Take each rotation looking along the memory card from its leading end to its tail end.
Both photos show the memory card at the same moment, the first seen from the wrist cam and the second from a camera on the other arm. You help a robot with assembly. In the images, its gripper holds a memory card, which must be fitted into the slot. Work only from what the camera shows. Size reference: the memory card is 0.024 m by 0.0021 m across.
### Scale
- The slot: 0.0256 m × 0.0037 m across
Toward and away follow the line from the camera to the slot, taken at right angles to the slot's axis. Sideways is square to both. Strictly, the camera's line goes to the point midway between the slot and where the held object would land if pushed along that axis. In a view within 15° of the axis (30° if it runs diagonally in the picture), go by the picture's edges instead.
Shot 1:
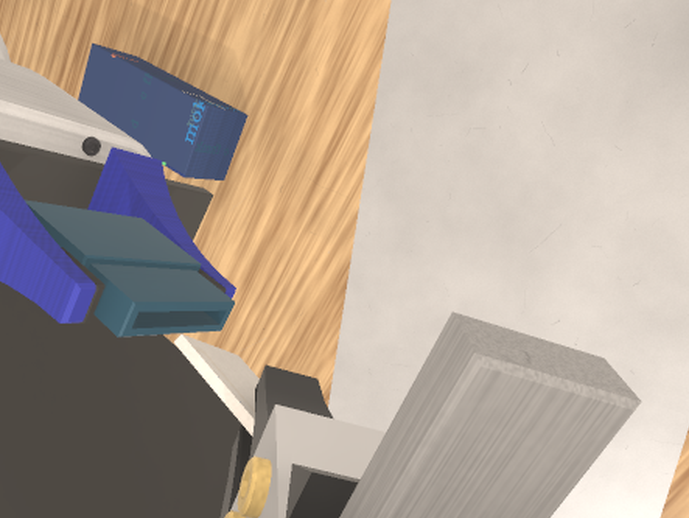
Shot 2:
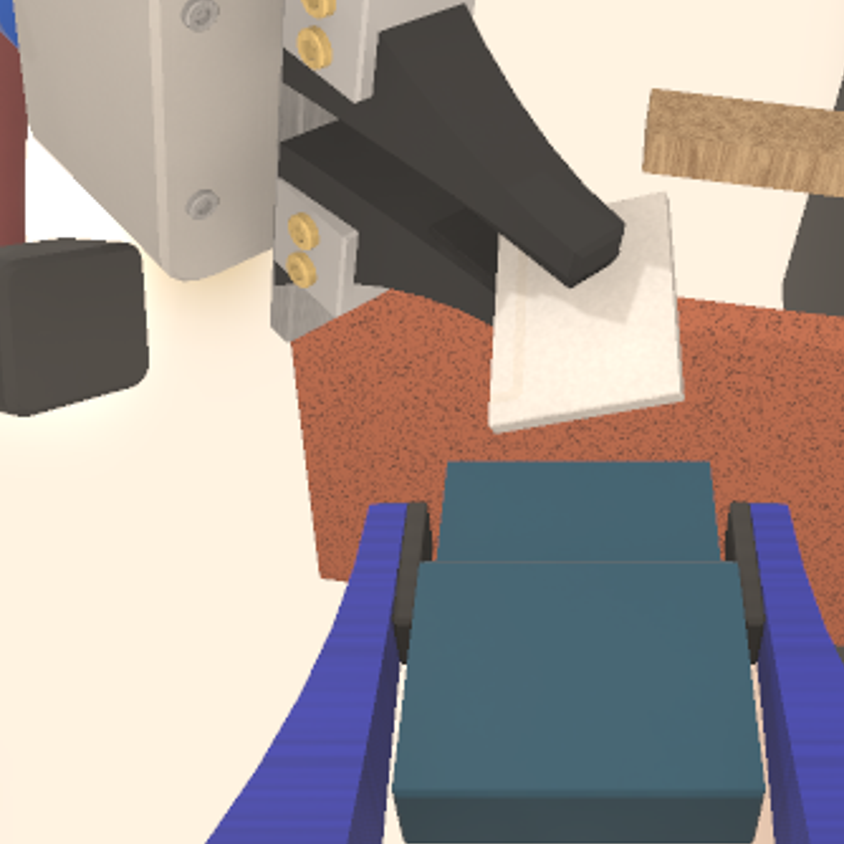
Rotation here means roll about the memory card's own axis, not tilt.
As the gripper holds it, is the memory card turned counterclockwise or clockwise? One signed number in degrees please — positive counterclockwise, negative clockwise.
29
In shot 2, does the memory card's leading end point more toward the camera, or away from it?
toward
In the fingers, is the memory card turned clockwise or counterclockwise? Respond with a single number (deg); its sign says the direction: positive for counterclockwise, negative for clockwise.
29
